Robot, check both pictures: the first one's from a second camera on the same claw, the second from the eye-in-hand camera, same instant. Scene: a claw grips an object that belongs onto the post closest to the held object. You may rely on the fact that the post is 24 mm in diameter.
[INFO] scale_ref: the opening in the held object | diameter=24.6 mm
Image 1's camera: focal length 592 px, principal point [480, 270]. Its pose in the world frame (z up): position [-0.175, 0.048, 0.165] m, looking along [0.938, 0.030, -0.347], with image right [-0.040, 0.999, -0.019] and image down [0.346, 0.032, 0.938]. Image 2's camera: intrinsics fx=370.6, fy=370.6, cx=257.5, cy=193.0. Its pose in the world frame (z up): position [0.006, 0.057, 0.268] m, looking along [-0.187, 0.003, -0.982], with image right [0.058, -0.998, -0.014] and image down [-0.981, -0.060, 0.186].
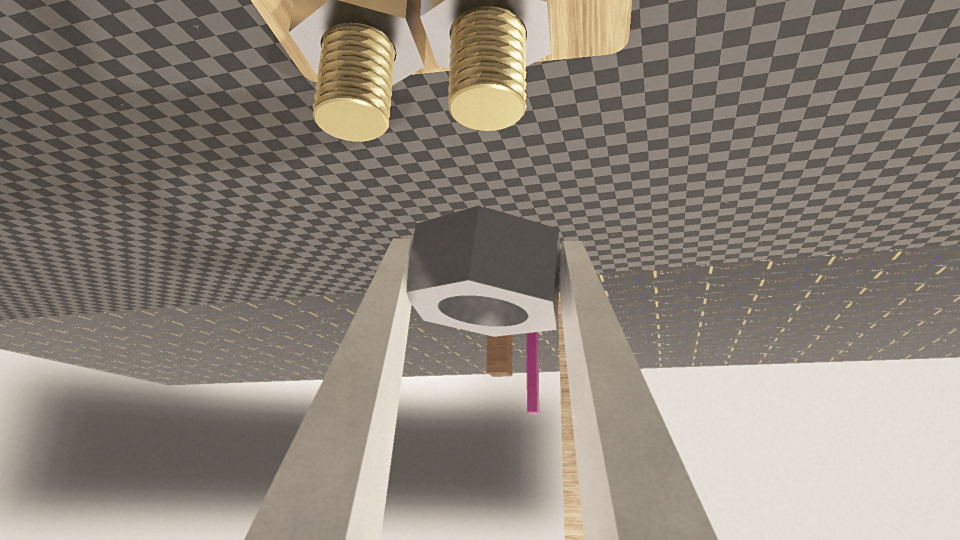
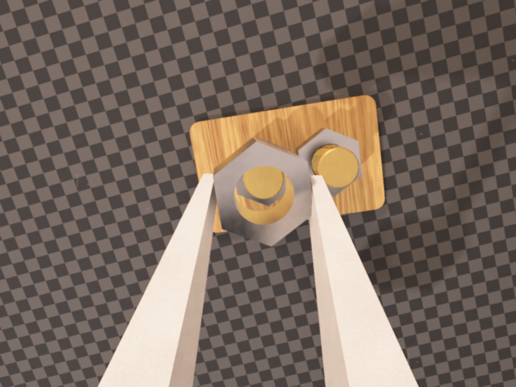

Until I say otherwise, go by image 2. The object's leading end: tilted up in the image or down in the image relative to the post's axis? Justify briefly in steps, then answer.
Leading end at [259, 185]
20 mm back along its center line: [264, 195]
If it were straight, that would be at [259, 193]
The difference has a component of 2.1 px down in the image
At about 2.42 px/mm, that's 2.1 / 2.42 = 0.9 mm
Its rear end leans asin(0.9 / 20) = 3° that way, so its leading end points up in the image
So: up

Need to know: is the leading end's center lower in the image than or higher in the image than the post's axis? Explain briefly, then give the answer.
Leading end at [259, 185], post at [263, 179]
Gap along the axis ≈ 41.9 mm
Pushed straight on, it lands at [260, 173]
Its miss has a component of 6.4 px up in the image
Scale that way ≈ 1.74 px/mm
Offset = 6.4 / 1.74 = 3.7 mm
So: higher

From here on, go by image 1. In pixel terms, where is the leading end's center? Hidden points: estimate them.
[491, 243]

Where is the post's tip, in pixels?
[486, 110]

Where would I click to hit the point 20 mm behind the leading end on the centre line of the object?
[483, 310]

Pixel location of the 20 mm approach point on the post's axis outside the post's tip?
[485, 168]

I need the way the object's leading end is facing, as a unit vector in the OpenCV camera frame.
[0.12, -0.92, 0.38]

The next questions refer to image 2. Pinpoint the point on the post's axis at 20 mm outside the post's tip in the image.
[263, 185]

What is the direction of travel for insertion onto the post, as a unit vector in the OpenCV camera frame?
[0.01, -0.19, 0.98]

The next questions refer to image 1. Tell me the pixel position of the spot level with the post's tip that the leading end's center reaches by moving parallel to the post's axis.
[493, 117]

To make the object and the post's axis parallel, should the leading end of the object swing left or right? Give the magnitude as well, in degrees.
left, 6°

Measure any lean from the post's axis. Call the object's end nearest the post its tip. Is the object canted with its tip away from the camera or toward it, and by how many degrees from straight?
Tip away from the camera, 2°

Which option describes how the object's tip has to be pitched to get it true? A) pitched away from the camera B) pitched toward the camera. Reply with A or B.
B
